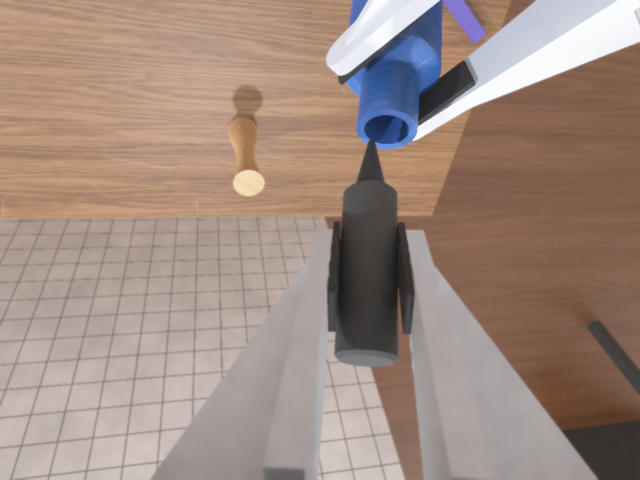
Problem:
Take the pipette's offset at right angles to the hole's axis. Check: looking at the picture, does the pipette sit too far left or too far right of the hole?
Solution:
Too far left

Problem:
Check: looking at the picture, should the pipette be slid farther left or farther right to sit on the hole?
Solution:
Farther right

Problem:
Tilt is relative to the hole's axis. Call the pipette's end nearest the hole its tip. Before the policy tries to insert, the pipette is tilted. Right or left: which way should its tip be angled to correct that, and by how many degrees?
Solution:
Right, 3.2 degrees

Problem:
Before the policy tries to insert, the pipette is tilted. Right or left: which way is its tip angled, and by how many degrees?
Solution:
Left, 3.2 degrees
